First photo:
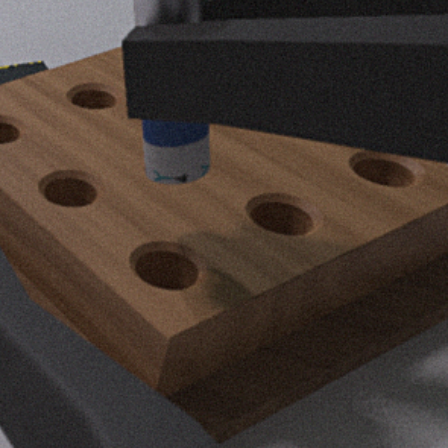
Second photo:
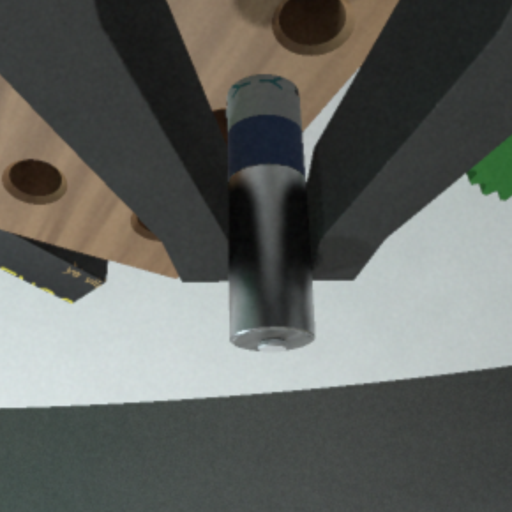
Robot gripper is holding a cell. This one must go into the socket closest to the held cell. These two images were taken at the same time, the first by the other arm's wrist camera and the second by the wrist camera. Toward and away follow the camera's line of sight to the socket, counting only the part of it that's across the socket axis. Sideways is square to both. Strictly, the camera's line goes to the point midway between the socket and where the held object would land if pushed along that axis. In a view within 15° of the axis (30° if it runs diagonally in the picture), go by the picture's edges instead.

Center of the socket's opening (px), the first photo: (167, 264)
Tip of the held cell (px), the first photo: (177, 171)
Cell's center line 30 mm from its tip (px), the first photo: (171, 47)
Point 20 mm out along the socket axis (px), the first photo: (184, 197)
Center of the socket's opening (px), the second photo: (313, 22)
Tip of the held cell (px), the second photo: (263, 94)
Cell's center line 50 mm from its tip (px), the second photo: (272, 341)
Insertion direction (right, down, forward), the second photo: [-0.04, -0.80, 0.59]
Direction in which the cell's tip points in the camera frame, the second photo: [-0.01, -0.92, 0.39]
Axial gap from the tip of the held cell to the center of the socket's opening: 18.3 mm
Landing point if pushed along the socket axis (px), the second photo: (257, 41)
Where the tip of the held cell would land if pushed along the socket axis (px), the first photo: (163, 231)
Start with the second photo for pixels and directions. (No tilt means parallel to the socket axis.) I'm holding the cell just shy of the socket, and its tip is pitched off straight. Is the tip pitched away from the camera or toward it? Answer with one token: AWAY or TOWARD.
TOWARD
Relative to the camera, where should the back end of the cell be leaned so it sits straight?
Toward the camera
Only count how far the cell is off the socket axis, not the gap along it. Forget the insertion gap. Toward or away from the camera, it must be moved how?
Toward the camera
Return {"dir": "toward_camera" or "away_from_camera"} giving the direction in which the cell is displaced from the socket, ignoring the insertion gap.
{"dir": "away_from_camera"}
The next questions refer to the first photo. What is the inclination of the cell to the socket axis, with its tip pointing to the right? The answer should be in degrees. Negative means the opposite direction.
13
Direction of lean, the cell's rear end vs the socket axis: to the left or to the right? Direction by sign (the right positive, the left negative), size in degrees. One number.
-13
